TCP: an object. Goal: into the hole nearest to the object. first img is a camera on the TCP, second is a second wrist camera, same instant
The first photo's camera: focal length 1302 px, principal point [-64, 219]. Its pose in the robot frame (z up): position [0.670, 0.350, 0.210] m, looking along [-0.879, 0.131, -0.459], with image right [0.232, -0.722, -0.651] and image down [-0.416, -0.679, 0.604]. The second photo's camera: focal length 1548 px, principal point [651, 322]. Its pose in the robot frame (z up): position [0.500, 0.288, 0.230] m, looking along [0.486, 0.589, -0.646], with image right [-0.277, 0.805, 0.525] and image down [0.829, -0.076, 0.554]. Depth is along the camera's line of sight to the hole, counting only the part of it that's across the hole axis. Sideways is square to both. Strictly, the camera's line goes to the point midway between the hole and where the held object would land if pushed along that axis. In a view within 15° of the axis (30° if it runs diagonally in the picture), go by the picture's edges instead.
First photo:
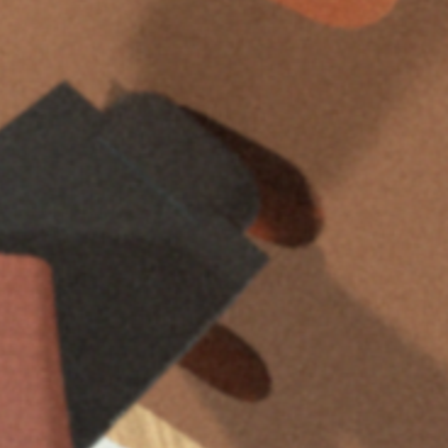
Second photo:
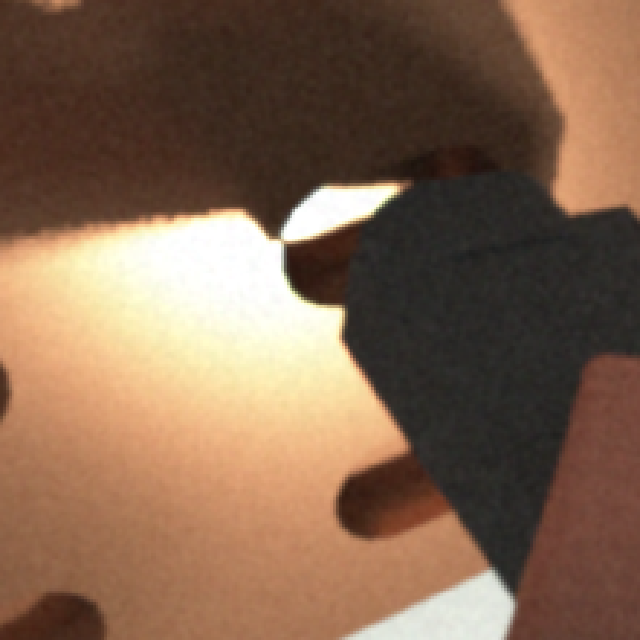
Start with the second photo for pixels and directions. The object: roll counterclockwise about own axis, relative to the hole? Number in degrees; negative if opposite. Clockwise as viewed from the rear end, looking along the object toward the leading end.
-14.6

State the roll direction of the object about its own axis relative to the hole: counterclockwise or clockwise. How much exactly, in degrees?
14.6 degrees clockwise

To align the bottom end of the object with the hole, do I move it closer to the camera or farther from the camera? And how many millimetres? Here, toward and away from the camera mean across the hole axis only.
2.3 mm closer

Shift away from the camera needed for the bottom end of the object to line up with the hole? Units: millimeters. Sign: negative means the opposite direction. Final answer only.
-2.3

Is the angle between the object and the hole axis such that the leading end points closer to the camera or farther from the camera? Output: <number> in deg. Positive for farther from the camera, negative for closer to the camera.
-6.1

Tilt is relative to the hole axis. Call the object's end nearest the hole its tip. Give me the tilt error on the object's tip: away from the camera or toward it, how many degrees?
Toward the camera, 6.1°
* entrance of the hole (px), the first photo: [229, 176]
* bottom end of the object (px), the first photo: [186, 159]
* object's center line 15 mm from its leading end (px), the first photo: [97, 238]
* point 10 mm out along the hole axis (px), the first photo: [173, 237]
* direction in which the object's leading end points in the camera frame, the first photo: [0.67, -0.52, 0.53]
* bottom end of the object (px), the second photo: [451, 223]
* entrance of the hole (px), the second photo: [397, 228]
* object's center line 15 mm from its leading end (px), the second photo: [537, 333]
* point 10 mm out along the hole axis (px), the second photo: [449, 292]
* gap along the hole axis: 1.2 mm
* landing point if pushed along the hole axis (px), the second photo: [444, 215]
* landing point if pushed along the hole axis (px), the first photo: [193, 152]
